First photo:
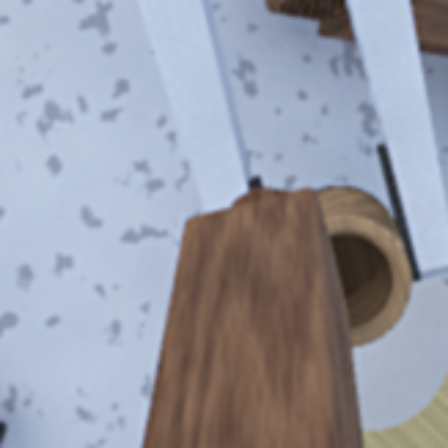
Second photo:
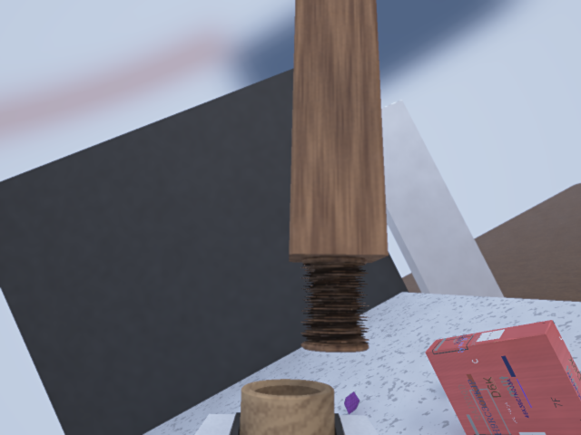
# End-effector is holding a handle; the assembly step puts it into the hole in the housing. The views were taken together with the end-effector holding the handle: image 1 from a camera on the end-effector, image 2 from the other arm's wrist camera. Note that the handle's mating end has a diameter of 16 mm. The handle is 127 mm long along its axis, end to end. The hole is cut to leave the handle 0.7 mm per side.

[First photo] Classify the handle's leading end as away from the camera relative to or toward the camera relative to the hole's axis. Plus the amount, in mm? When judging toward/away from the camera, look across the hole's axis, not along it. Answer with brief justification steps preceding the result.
The first photo: leading end at [266, 231], hole at [345, 282]
The second photo: leading end at [335, 348], hole at [287, 387]
Let g be the gap along the axis, d the offset away from the first photo's camera, and s the offset to the right in the first photo
s ≈ -13.1 mm
In the first photo it looks -10.6 mm out along the axis: 0.31 g + 0.95 d + 0.08 s = -10.6
In the second photo it looks 8.3 mm out along the axis: 0.98 g + 0.19 d + 0.03 s = 8.3
Solving: g = 11.6 mm, d = -13.8 mm
Answer: toward, 13.8 mm

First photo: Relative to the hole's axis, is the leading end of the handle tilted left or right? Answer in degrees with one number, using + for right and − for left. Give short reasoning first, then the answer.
Leading end at [266, 231]
50 mm back along its center line: [264, 337]
If it were straight, that would be at [264, 337]
The difference has a component of 0.0 px right
At about 7.57 px/mm, that's 0.0 / 7.57 = 0.0 mm
Its rear end leans asin(0.0 / 50) = 0° that way
Answer: 0

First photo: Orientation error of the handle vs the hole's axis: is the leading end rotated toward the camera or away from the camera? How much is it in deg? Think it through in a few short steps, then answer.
Leading end at [266, 231]
50 mm back along its center line: [264, 337]
If it were straight, that would be at [264, 337]
The difference has a component of 0.0 px away from the camera
At about 7.52 px/mm, that's 0.0 / 7.52 = 0.0 mm
Its rear end leans asin(0.0 / 50) = 0° that way
Answer: 0 deg
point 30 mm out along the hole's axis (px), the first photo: [356, 344]
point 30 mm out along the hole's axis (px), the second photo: [289, 270]
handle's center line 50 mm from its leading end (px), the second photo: [333, 140]
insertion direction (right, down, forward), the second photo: [-0.01, 0.98, -0.19]
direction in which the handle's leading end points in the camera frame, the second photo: [-0.01, 0.98, -0.19]
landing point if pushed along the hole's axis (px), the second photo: [335, 402]
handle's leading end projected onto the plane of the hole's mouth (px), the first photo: [266, 213]
